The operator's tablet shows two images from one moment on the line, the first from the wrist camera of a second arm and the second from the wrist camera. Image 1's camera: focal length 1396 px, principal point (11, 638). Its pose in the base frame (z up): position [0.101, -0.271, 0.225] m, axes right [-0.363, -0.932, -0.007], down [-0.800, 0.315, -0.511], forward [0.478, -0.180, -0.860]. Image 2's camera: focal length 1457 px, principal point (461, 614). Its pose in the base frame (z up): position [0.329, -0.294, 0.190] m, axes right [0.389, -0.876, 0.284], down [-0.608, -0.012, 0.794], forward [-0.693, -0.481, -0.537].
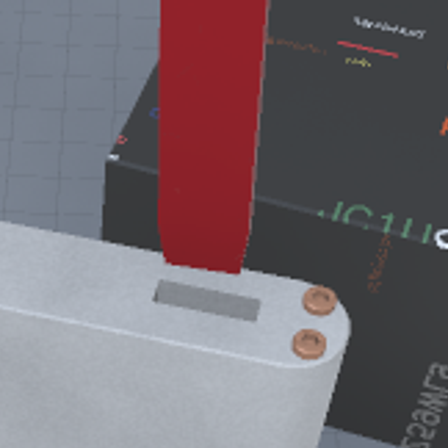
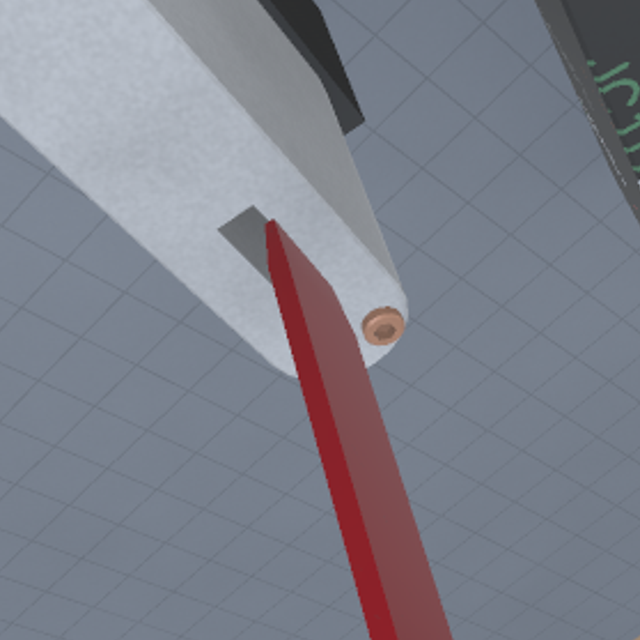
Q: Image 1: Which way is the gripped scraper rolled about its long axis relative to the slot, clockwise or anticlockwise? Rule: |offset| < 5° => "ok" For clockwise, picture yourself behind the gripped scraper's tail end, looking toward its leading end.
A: ok
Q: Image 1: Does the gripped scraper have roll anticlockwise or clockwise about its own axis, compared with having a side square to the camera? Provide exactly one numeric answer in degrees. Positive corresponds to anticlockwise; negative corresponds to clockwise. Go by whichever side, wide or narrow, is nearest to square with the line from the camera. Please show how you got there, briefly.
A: Across its leading end, its midline runs from (165, 261) to (240, 272)
Square to the camera, that would run from (164, 266) to (240, 267)
So it's rolled about 11° clockwise
Answer: -11
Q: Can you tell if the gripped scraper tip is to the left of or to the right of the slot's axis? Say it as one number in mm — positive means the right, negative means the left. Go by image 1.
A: -1.5
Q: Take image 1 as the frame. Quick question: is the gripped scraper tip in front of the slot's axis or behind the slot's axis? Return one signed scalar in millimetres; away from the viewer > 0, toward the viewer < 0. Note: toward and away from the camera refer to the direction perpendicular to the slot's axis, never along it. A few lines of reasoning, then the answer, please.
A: Image 1: leading end at (202, 266), slot at (207, 300)
Image 2: leading end at (299, 256), slot at (277, 260)
Let g be the gap along the axis, d the offset away from image 1's camera, and s the offset to the right in image 1
s ≈ -1.5 mm
In image 1 it looks 4.9 mm out along the axis: 0.7 g + 0.71 d = 4.9
In image 2 it looks 0.2 mm out along the axis: 0.67 g - 0.33 d + 0.66 s = 0.2
Solving: g = 3.5 mm, d = 3.5 mm
Answer: +3.5
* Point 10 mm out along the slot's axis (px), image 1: (214, 251)
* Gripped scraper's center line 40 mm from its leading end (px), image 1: (213, 31)
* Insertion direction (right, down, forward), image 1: [0.01, 0.51, 0.86]
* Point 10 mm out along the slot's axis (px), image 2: (297, 323)
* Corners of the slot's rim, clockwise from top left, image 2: (216, 229), (253, 204), (333, 289), (299, 312)
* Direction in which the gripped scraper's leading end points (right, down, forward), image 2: [-0.25, -0.76, 0.60]
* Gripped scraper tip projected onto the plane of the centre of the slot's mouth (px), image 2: (292, 235)
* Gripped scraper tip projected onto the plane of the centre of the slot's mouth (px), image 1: (200, 283)
